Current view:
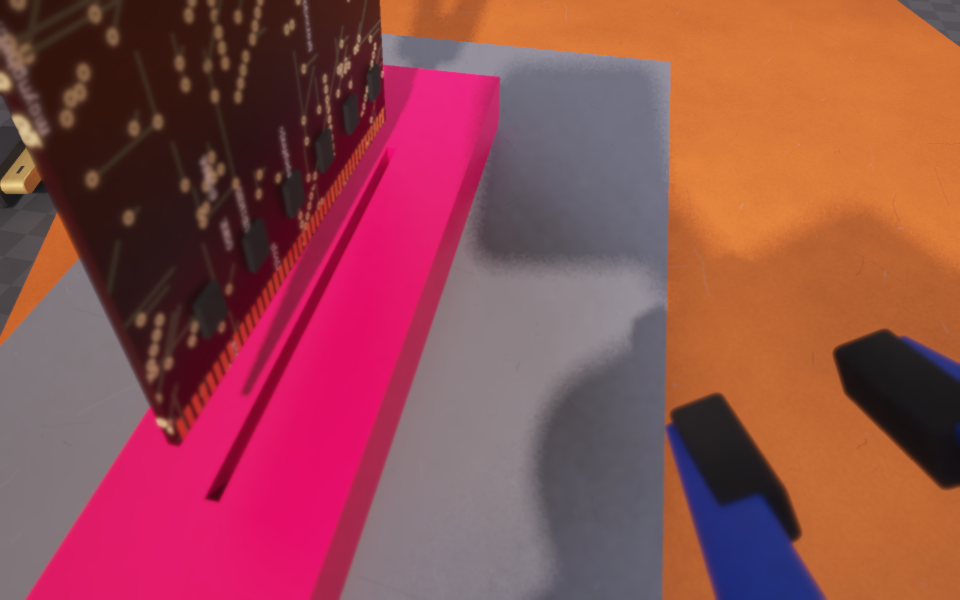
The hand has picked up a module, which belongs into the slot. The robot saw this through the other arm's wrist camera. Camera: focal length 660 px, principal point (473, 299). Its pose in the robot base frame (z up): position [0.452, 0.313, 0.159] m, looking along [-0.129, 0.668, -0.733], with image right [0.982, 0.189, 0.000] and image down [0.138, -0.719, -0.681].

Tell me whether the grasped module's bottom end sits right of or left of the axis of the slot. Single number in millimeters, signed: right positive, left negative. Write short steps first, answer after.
Lower end at (306, 239), slot at (323, 281)
Gap along the axis ≈ 10.6 mm
Pushed straight in, it lands at (316, 279)
Its miss has a component of 6.1 px left
Scale that way ≈ 5.26 px/mm
Offset = 6.1 / 5.26 = 1.2 mm
Answer: -1.2
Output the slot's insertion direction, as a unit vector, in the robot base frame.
[0.00, 0.00, -1.00]
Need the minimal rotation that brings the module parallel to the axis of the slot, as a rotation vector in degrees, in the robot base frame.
[4, -2, 0]
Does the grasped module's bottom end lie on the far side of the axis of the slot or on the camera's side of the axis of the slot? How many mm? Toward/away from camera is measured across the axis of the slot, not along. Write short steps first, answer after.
Lower end at (306, 239), slot at (323, 281)
Gap along the axis ≈ 10.6 mm
Pushed straight in, it lands at (316, 279)
Its miss has a component of 3.4 px away from the camera
Scale that way ≈ 3.58 px/mm
Offset = 3.4 / 3.58 = 0.9 mm
Answer: far side, 0.9 mm
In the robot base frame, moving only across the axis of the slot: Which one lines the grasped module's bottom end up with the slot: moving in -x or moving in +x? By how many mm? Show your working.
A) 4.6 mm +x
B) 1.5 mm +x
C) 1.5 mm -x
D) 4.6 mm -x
Move right ≈ 1.2 mm, along [0.87, 0.49, 0.00]
Move away from the camera ≈ -1.0 mm, along [-0.49, 0.87, 0.00]
x: 1.2 × 0.87 + -1.0 × -0.49 = 1.5 mm
Answer: B
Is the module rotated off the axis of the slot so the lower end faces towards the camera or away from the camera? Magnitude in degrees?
towards, 2°
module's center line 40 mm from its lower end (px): (270, 17)
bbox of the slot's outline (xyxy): [208, 150, 395, 493]
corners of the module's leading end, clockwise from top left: (376, 124), (382, 125), (188, 433), (177, 431)
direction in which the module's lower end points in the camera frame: [-0.05, 0.72, 0.69]
